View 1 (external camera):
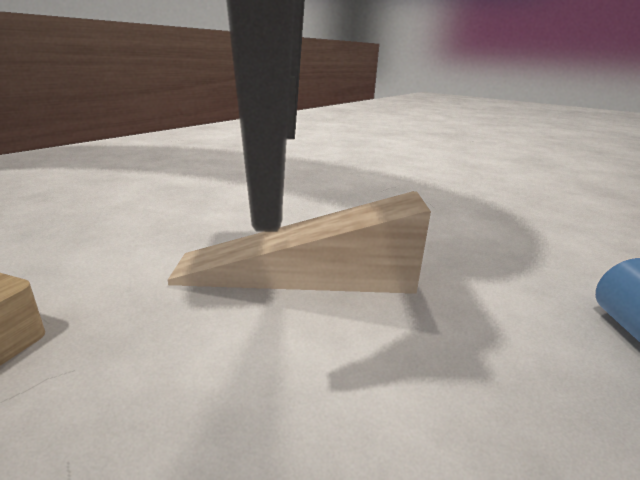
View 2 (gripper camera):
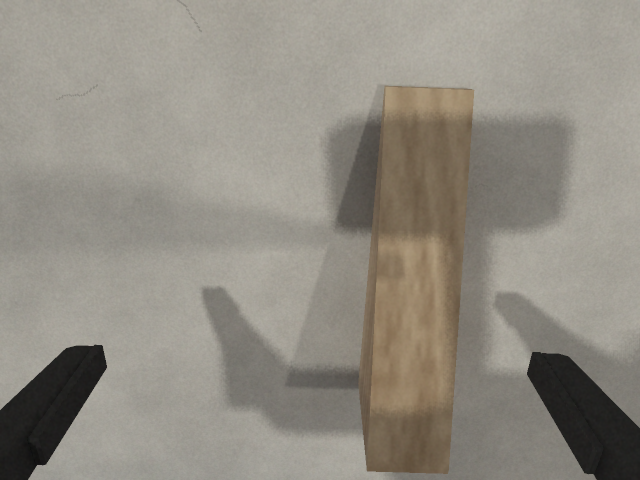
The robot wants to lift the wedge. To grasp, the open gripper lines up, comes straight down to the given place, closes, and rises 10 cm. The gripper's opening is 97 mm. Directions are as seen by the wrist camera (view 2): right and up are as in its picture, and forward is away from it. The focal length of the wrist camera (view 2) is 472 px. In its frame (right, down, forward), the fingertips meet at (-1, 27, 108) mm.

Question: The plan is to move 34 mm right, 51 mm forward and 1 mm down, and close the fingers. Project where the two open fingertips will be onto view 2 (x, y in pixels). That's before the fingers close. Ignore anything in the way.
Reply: (274, 321) and (560, 326)

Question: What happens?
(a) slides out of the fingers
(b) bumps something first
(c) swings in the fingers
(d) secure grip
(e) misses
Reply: d

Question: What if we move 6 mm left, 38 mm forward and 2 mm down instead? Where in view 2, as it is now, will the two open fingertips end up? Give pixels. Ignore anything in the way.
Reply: (141, 332) and (454, 338)

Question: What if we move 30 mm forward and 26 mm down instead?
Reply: (151, 420) and (483, 425)

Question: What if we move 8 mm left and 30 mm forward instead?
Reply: (124, 330) and (456, 336)

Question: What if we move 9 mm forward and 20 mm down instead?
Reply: (122, 424) and (512, 430)
